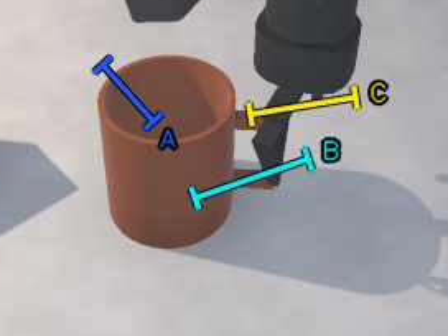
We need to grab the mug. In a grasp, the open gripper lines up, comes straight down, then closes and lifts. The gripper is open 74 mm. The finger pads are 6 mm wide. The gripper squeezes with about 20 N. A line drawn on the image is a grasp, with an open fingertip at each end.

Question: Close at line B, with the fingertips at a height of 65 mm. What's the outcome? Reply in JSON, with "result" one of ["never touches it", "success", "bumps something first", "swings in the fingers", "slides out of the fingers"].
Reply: {"result": "never touches it"}
